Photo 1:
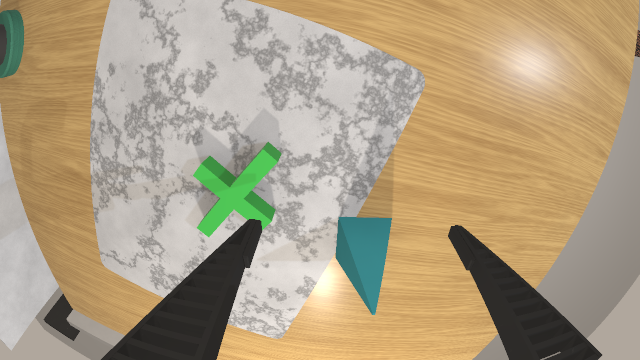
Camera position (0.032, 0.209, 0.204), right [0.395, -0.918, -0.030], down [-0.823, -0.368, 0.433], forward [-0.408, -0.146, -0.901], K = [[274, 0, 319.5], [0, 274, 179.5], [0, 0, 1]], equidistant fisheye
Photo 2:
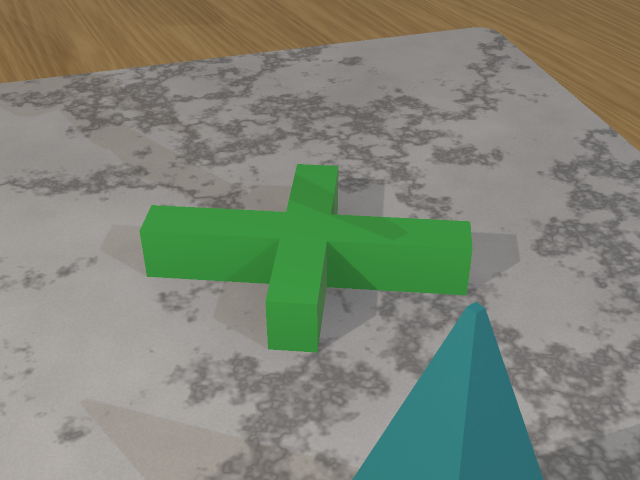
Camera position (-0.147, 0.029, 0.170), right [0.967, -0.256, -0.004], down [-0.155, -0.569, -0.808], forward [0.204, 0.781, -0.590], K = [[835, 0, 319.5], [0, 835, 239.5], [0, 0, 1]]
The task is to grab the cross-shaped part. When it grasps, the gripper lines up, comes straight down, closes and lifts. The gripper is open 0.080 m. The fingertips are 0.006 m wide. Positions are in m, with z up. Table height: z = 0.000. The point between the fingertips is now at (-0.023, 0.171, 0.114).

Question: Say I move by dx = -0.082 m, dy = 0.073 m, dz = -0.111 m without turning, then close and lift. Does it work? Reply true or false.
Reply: true

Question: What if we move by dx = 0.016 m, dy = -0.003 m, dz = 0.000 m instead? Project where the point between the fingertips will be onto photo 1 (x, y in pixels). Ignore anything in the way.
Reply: (384, 200)

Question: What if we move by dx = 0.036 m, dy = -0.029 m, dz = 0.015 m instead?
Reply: (480, 202)

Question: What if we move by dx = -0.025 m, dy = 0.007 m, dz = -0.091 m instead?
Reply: (323, 177)

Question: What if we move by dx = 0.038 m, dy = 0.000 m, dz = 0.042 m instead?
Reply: (453, 212)
